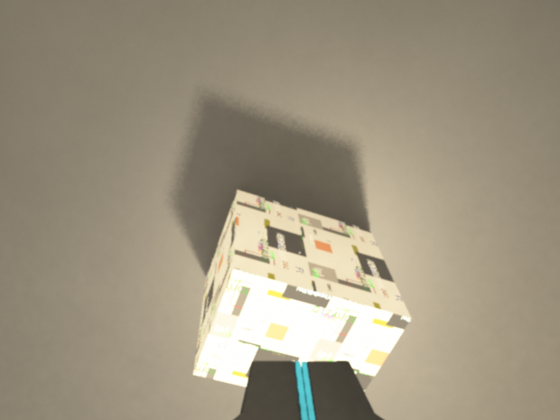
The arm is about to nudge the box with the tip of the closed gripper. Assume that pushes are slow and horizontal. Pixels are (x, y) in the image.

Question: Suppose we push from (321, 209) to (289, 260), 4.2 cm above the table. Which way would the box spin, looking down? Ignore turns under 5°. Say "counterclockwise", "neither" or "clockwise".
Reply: counterclockwise
